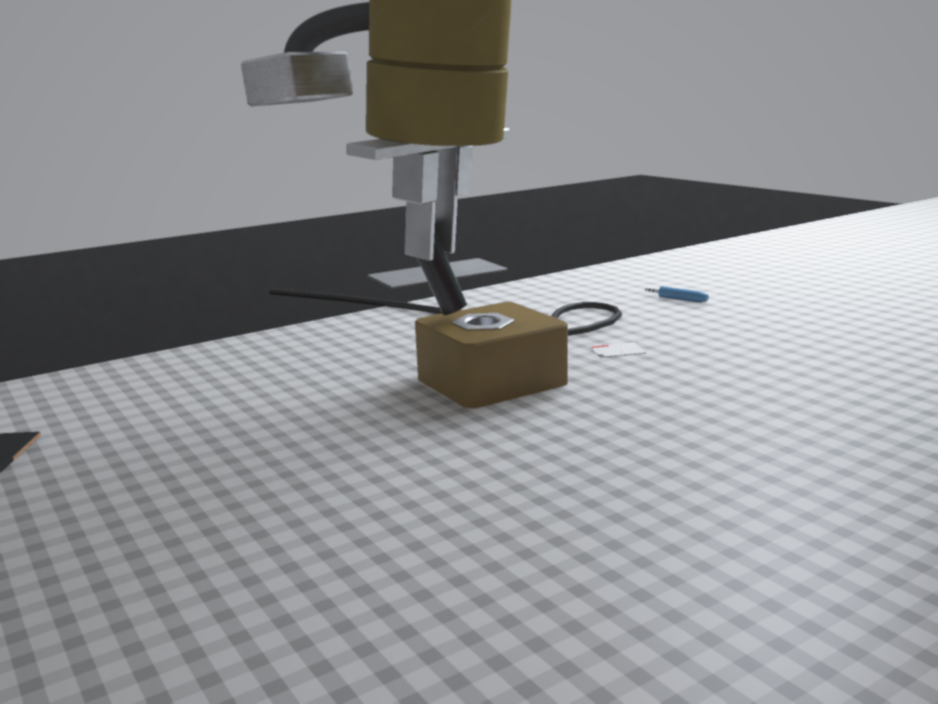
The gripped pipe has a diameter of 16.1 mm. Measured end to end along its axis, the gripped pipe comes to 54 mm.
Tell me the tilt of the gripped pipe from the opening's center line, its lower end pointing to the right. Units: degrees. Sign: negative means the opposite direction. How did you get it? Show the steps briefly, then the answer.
Lower end at [455, 309]
30 mm back along its center line: [434, 263]
If it were straight, that would be at [453, 259]
The difference has a component of 18.6 px to the left
At about 1.71 px/mm, that's 18.6 / 1.71 = 10.9 mm
Its top leans asin(10.9 / 30) = 21° that way, so its lower end points to the right
=> +21
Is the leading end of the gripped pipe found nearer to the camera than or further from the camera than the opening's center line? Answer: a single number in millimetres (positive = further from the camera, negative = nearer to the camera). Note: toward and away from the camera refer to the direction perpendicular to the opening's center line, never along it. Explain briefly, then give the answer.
Lower end at [455, 309], opening at [482, 320]
Gap along the axis ≈ 4.5 mm
Pushed straight in, it lands at [455, 316]
Its miss has a component of 4.8 px further from the camera
Scale that way ≈ 0.46 px/mm
Offset = 4.8 / 0.46 = 10.4 mm
=> +10.4
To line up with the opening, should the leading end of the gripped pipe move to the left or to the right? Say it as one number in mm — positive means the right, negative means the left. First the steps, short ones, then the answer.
Lower end at [455, 309], opening at [482, 320]
Gap along the axis ≈ 4.5 mm
Pushed straight in, it lands at [455, 316]
Its miss has a component of 27.4 px to the left
Scale that way ≈ 1.7 px/mm
Offset = 27.4 / 1.7 = 16.1 mm
=> +16.1
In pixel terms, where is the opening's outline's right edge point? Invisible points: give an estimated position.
[499, 319]
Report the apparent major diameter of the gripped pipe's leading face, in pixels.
27
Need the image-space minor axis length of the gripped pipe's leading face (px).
6
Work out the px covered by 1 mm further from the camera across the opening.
0.5
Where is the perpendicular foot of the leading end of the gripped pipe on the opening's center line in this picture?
[482, 313]
